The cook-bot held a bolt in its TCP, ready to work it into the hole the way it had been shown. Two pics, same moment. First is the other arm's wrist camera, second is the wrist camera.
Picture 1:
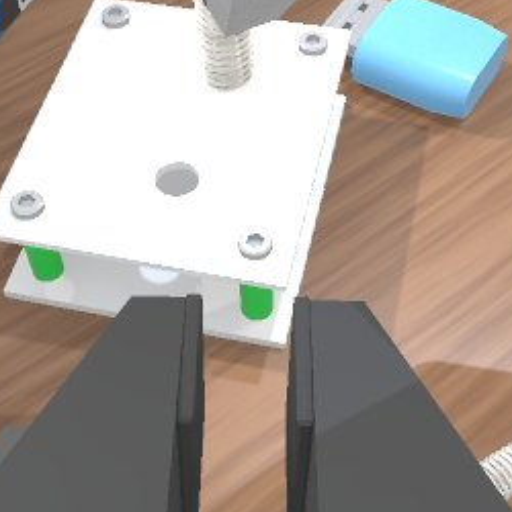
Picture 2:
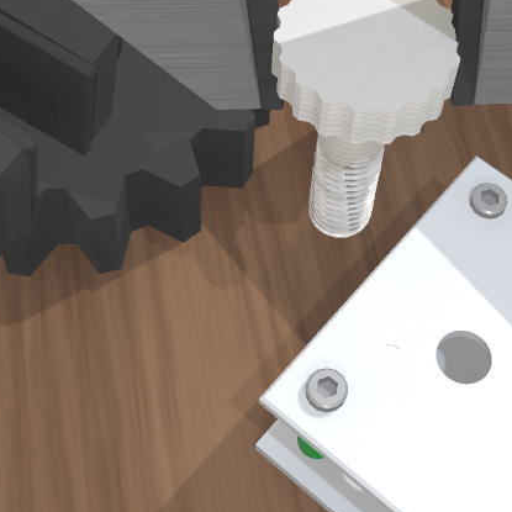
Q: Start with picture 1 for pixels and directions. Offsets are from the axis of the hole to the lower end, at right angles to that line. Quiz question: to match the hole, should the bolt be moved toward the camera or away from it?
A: Away from it
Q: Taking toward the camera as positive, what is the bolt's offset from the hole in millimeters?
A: 16.4 mm
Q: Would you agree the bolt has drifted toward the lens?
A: Yes
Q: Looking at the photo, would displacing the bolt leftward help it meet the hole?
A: Yes
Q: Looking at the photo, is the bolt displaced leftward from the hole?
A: No
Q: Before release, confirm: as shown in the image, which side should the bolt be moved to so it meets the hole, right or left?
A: Left
